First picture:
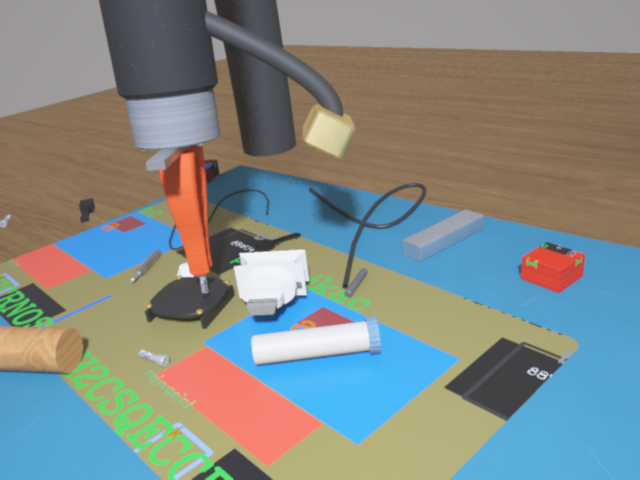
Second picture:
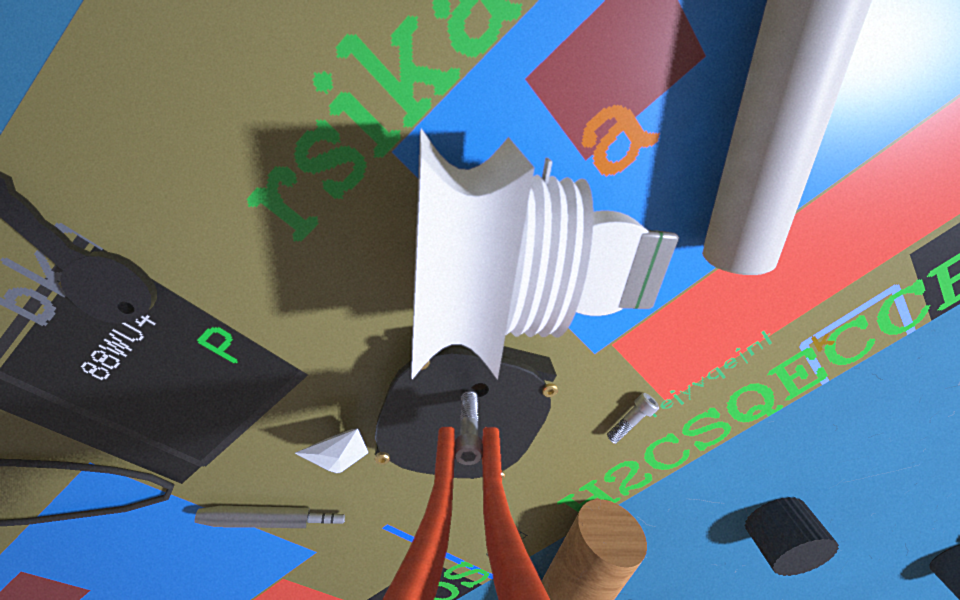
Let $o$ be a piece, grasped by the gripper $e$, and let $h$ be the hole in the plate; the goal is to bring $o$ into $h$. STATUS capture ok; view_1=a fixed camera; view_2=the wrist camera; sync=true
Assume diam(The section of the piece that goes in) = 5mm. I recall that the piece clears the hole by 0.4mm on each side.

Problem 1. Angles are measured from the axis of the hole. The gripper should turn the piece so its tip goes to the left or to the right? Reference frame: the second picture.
So the tip goes to the left.
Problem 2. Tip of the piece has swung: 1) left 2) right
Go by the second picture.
2
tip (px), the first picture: [205, 292]
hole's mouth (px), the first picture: [206, 295]
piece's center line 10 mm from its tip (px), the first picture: [203, 279]
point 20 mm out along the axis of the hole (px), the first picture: [201, 272]
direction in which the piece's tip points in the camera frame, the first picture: [0.10, 0.94, 0.34]
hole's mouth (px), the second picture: [479, 390]
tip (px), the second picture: [469, 397]
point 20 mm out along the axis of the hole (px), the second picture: [488, 441]
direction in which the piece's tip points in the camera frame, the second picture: [-0.01, -0.52, 0.86]
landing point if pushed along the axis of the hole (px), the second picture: [468, 393]
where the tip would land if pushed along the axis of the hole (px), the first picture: [205, 293]
